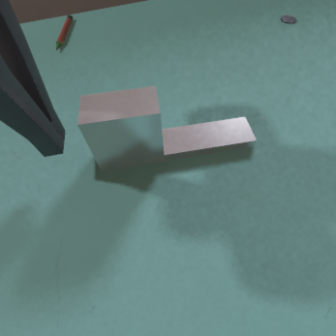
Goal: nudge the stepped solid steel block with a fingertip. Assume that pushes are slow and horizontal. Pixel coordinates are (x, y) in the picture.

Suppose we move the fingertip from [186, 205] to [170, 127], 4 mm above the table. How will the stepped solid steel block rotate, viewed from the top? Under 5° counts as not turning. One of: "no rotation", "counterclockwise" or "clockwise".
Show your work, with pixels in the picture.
In the picture, it goes mostly up.
The center of mass is at [143, 132]. Projected to the push's height, it's at [146, 147].
The push's line passes right of the center of mass.
Pushing up, right of the center of mass, turns it counterclockwise.
Answer: counterclockwise
